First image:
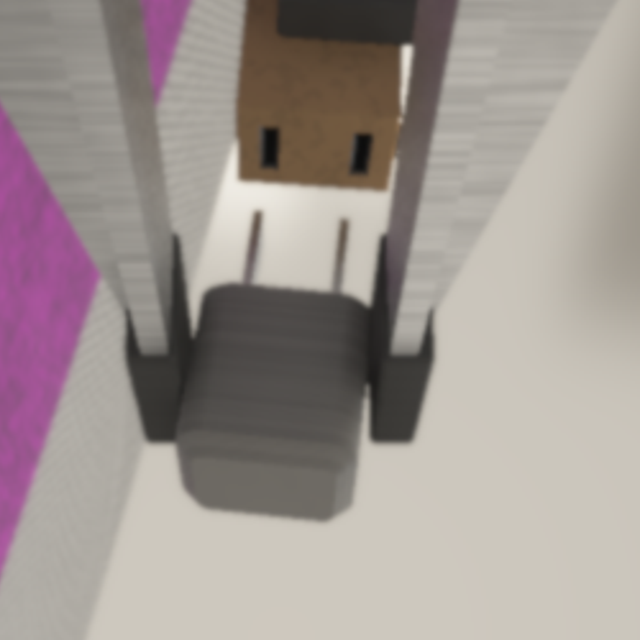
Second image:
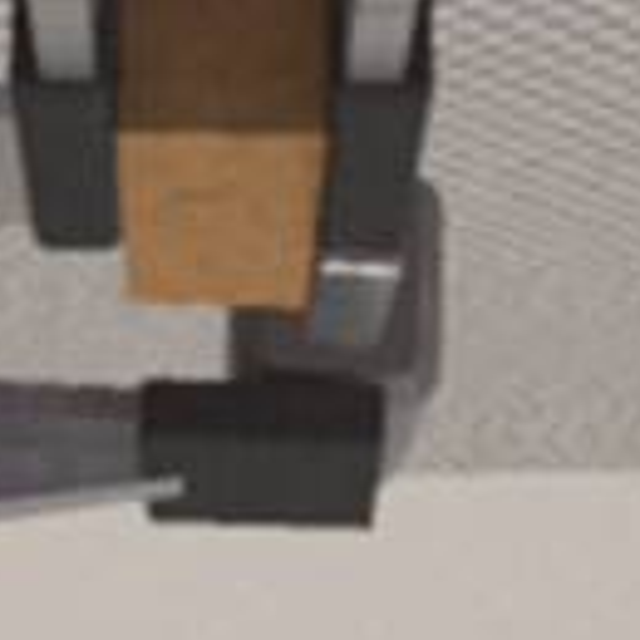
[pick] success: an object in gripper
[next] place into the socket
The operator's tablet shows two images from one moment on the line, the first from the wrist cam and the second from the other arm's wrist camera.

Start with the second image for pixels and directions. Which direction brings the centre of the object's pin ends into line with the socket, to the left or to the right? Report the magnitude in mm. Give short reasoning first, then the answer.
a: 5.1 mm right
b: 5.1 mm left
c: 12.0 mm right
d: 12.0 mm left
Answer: Tip at (364, 190), socket at (217, 184)
Gap along the axis ≈ 2.6 mm
Pushed straight in, it lands at (367, 173)
Its miss has a component of 148.1 px to the right
Scale that way ≈ 12.32 px/mm
Offset = 148.1 / 12.32 = 12.0 mm
Answer: d

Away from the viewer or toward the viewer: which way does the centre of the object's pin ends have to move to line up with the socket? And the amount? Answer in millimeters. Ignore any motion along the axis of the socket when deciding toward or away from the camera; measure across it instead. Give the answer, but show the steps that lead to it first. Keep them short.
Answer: The second image: tip at (364, 190), socket at (217, 184)
The first image: tip at (301, 227), socket at (315, 151)
Let g be the gap along the axis, d the offset away from the second image's camera, and s the offset to the right in the second image
s ≈ 12.0 mm
In the second image it looks 0.1 mm out along the axis: 0.5 g - 0.87 d + 0.06 s = 0.1
In the first image it looks 10.3 mm out along the axis: 0.72 g + 0.05 d + 0.7 s = 10.3
Solving: g = 2.5 mm, d = 2.1 mm
Answer: Toward, 2.1 mm

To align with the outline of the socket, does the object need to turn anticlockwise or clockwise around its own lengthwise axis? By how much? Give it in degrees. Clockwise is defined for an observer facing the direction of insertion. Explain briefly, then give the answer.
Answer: Across its tip, its midline runs from (326, 187) to (402, 192)
Matched to the socket, that would run from (326, 188) to (402, 191)
So it's rolled about 2° anticlockwise
Answer: Clockwise, 2 degrees

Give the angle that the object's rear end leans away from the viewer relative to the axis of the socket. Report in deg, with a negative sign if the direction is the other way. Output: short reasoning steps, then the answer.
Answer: Tip at (364, 190)
30 mm back along its center line: (328, 329)
If it were straight, that would be at (337, 347)
The difference has a component of 16.5 px away from the viewer
At about 9.39 px/mm, that's 16.5 / 9.39 = 1.8 mm
Its rear end leans asin(1.8 / 30) = 3° that way, so its tip points toward the viewer
Answer: 3
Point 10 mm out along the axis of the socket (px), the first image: (311, 210)
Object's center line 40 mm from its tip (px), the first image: (268, 460)
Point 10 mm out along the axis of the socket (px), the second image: (215, 243)
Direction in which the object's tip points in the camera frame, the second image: [0.04, -0.23, -0.97]
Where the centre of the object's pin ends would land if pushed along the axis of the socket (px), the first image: (302, 213)
